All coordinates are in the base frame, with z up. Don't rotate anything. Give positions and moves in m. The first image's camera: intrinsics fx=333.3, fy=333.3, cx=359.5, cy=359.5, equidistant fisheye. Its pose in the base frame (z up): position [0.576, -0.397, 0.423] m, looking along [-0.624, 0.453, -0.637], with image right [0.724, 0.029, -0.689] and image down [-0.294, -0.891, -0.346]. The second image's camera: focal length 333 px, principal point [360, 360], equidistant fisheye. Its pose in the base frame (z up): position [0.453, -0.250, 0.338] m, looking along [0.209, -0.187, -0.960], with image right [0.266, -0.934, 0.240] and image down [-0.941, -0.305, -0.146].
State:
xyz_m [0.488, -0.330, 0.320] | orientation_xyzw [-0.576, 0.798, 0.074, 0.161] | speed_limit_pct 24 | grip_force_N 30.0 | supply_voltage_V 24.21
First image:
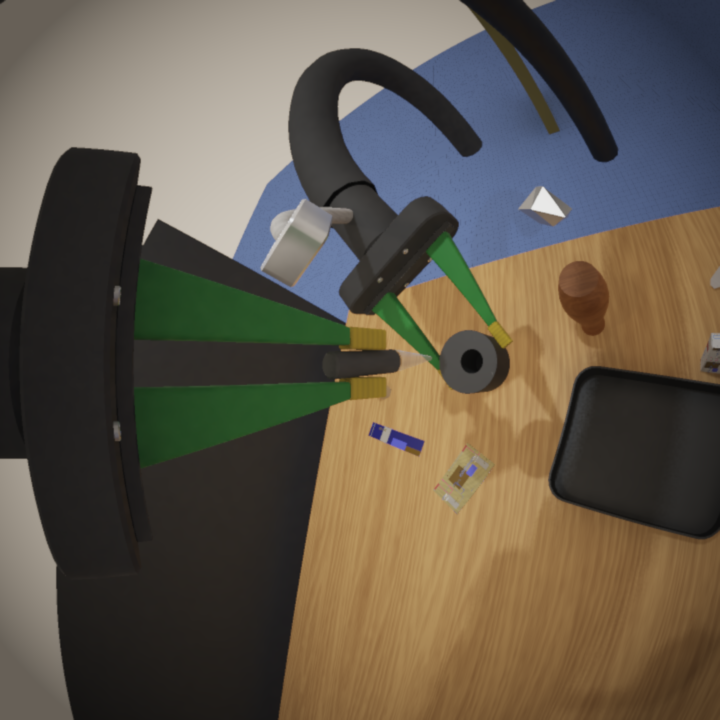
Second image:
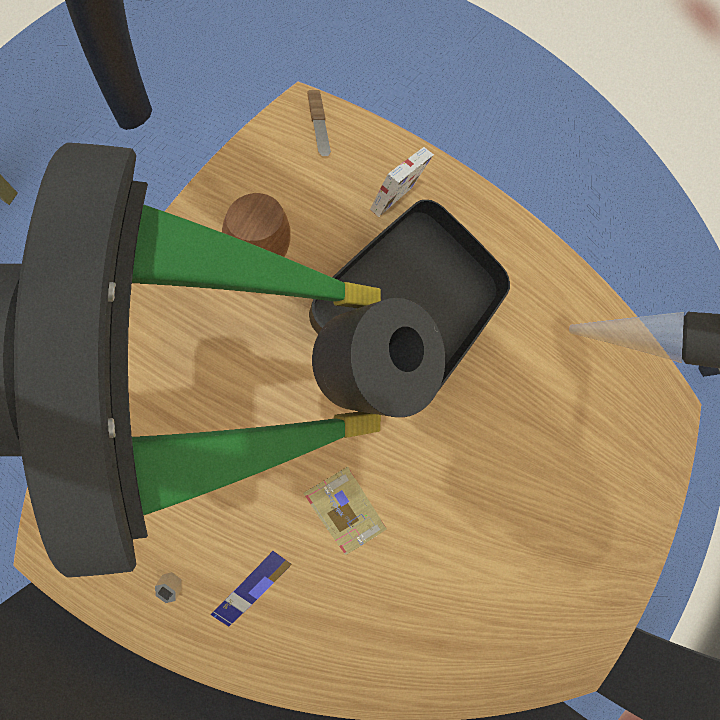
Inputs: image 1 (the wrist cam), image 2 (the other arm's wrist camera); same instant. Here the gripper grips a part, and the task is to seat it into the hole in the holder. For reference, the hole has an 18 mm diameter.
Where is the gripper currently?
[0.488, -0.330, 0.320]
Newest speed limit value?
24%
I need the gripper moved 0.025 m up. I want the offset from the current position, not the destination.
[0.000, 0.000, 0.025]
